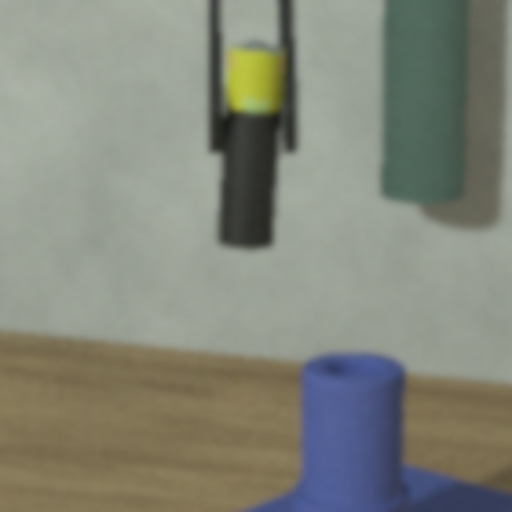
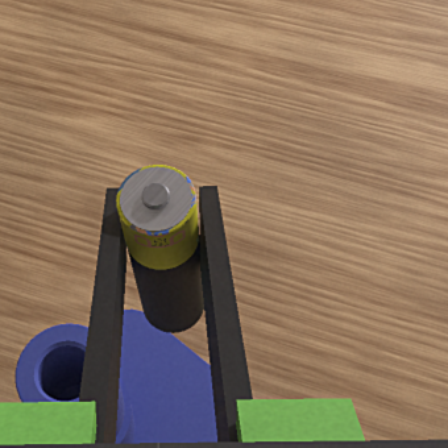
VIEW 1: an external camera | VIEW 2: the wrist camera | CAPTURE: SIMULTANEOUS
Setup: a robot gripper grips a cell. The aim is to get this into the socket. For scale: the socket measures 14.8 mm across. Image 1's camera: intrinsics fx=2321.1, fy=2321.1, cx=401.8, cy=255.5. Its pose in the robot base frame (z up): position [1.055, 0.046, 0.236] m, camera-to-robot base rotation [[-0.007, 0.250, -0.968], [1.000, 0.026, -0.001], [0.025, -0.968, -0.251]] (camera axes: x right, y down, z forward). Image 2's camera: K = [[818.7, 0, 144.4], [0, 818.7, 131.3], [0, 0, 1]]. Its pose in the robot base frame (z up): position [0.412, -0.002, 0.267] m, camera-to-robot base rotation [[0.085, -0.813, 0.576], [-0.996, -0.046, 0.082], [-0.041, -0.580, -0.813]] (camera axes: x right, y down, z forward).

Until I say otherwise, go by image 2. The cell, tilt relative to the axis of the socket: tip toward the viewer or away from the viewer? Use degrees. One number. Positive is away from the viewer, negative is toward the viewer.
+1.5

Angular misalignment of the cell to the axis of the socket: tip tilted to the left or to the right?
right

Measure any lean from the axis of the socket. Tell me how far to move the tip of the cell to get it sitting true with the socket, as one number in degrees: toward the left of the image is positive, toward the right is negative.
3.3°

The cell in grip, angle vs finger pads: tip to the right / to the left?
right
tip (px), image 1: (245, 244)
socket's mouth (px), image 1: (354, 366)
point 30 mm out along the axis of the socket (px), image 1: (356, 254)
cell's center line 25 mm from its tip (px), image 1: (250, 146)
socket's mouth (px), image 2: (65, 371)
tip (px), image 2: (173, 303)
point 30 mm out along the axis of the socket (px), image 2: (50, 326)
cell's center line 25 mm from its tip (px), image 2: (165, 257)
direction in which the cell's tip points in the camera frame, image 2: [0.09, 0.55, 0.83]
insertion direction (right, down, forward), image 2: [0.04, 0.58, 0.81]
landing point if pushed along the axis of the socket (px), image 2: (175, 355)
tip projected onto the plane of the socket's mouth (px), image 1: (243, 370)

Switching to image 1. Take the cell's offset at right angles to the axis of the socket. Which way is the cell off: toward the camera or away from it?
Toward the camera, 4.9 mm.

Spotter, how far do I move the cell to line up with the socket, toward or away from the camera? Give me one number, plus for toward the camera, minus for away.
-4.9 mm
